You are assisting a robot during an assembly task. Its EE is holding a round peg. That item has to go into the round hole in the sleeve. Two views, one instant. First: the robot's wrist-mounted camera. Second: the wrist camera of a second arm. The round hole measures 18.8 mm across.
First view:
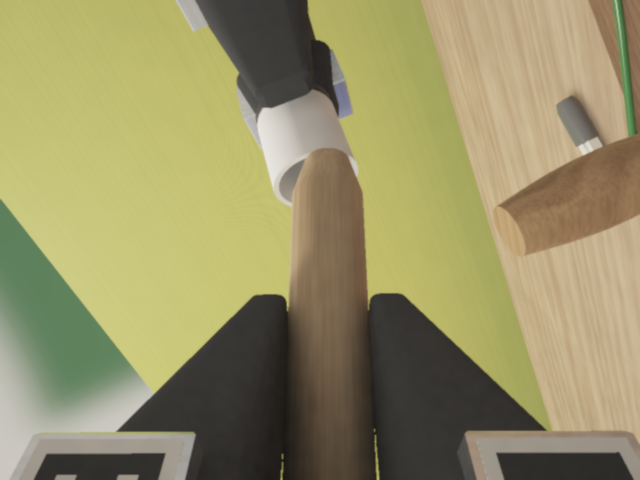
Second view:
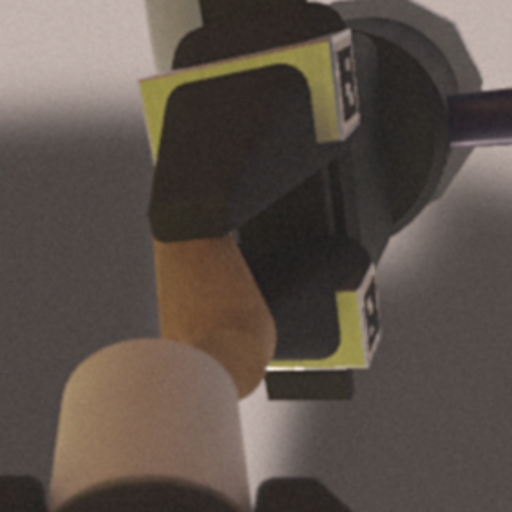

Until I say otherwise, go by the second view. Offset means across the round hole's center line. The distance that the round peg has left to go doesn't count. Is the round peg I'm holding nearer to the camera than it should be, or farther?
It's nearer than it should be.
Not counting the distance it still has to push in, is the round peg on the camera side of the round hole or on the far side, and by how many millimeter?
On the camera side, 4 mm.
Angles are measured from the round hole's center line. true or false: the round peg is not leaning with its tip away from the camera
true
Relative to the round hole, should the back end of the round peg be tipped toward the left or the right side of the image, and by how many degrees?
Toward the right side, 2 degrees
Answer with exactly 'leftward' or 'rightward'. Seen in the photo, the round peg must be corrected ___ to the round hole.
leftward
